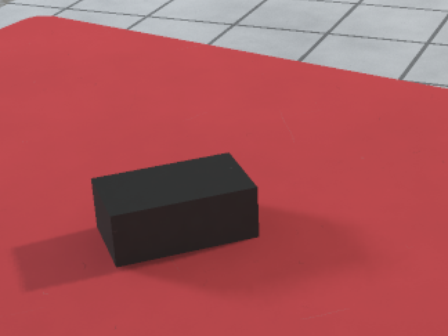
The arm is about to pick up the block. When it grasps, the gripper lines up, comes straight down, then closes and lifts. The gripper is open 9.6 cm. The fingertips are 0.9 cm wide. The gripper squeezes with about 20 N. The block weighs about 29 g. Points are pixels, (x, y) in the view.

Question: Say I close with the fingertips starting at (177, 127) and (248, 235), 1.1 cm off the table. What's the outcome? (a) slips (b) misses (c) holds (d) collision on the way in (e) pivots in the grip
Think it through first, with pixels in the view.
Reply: Way in: clear.
The fingers overlap it by 0.9 cm from their tips.
Width at the pads: 3.2 cm
Once gripped, the pads press on it about 10° from head-on.
Weight: about 29 g
Center of mass: (174, 207), 1.8 cm horizontally from the middle of where it's gripped
The pads can hold that.
Answer: c
